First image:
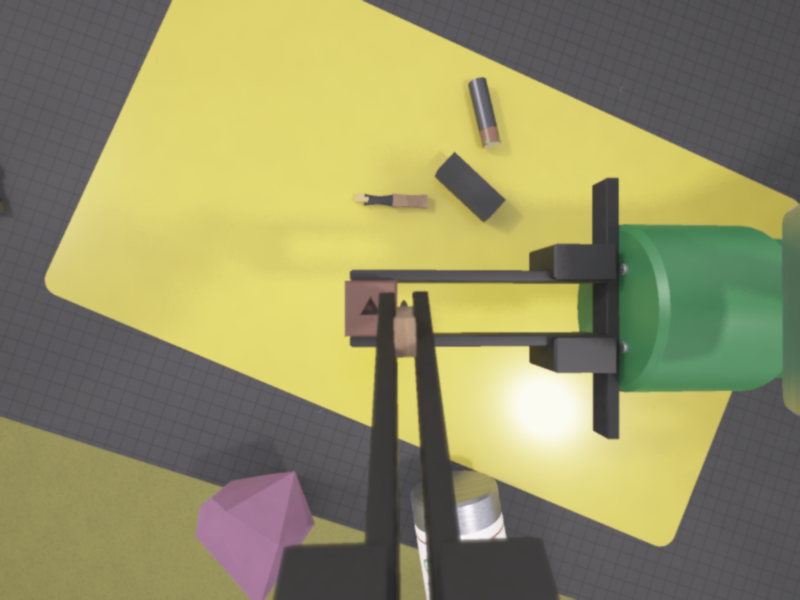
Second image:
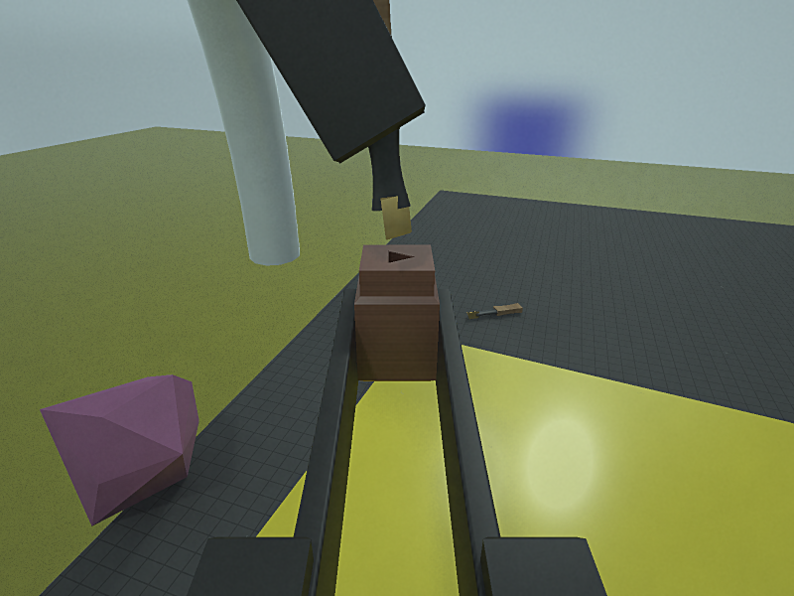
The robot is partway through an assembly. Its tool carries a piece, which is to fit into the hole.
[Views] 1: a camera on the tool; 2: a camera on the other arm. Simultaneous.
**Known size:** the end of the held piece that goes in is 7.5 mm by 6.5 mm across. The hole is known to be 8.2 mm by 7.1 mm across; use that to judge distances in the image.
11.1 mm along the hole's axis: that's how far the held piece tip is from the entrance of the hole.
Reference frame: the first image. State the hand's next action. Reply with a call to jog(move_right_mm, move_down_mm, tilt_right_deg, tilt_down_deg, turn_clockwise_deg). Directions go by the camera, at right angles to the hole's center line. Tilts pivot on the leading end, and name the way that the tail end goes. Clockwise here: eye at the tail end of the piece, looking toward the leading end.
jog(-12.4, -0.6, 3, -6, 2)
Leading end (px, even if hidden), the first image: (404, 310)
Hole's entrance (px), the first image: (370, 308)
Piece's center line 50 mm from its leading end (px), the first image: (405, 334)
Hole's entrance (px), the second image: (397, 256)
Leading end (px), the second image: (394, 234)
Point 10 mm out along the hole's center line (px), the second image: (397, 222)
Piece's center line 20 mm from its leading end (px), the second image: (384, 151)
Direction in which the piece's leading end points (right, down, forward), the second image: [0.11, 0.90, 0.41]
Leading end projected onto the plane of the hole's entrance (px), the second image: (394, 275)
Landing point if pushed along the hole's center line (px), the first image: (402, 310)
